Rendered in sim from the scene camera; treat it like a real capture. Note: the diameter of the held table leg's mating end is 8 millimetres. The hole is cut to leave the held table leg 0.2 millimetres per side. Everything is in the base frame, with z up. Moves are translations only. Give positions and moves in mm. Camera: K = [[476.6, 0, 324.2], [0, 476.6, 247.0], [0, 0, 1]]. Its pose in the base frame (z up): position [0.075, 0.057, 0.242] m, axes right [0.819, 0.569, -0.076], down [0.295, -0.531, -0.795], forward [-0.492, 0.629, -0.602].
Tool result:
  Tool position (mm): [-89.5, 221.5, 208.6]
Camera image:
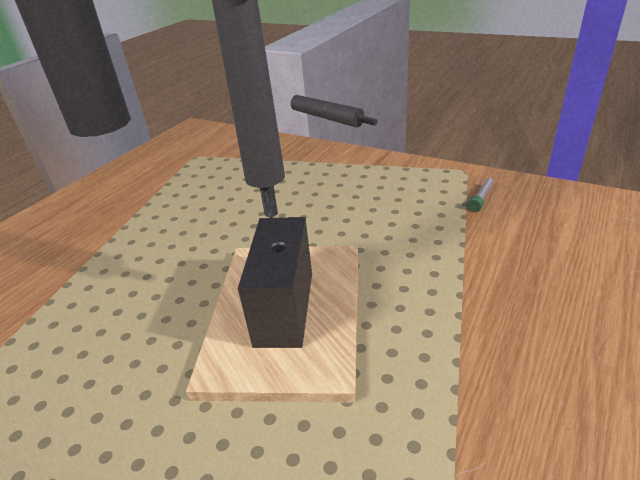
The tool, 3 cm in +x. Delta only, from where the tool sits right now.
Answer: [30.0, 0.0, 0.0]
